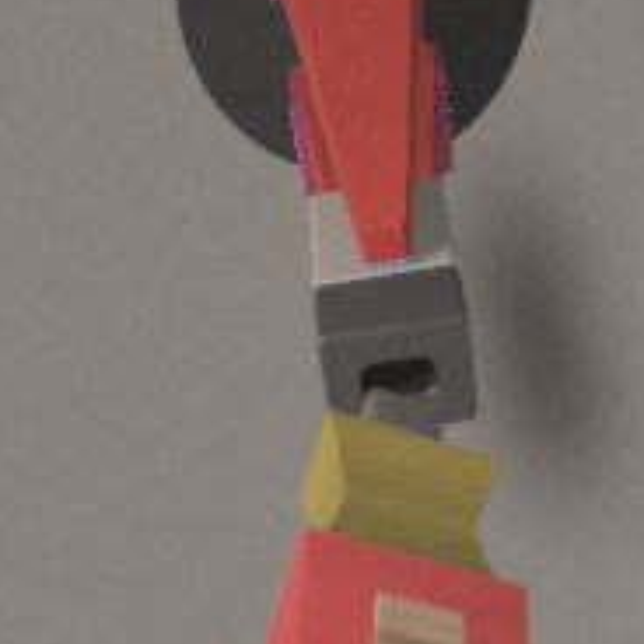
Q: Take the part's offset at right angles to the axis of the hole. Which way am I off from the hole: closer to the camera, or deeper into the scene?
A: Closer to the camera.

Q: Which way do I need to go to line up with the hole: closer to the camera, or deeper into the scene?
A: Deeper into the scene.

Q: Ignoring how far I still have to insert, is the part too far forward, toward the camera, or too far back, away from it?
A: It's too far forward.

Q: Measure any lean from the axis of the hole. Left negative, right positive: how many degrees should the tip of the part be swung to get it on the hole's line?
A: -4.7°

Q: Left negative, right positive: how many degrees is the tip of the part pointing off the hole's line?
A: 4.7°

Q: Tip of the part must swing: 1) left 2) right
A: 1

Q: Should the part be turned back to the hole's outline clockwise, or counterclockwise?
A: counterclockwise

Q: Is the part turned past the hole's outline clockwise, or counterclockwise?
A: clockwise
